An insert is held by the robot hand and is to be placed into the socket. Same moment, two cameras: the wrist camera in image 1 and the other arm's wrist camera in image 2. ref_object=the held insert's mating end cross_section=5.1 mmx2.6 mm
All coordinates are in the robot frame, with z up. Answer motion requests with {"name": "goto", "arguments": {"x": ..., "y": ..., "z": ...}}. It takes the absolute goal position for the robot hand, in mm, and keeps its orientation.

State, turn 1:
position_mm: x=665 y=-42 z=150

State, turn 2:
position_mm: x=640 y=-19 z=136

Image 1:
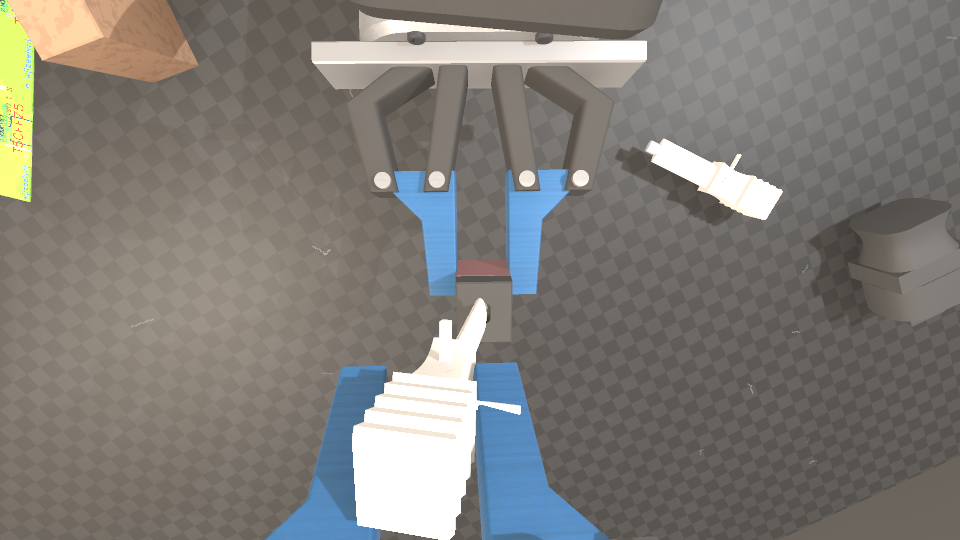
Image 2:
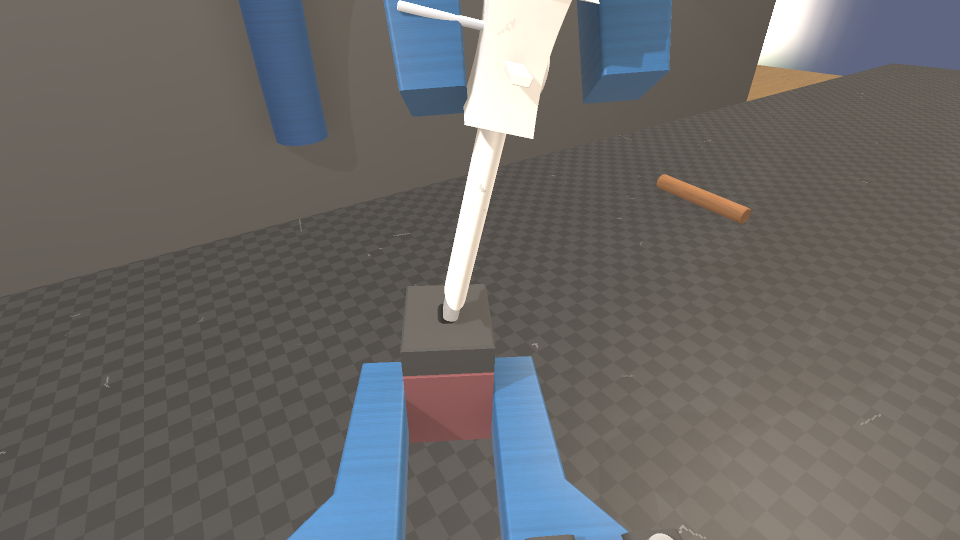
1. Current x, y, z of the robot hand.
x=640 y=-19 z=136
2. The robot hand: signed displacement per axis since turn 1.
x=-25 y=23 z=-14
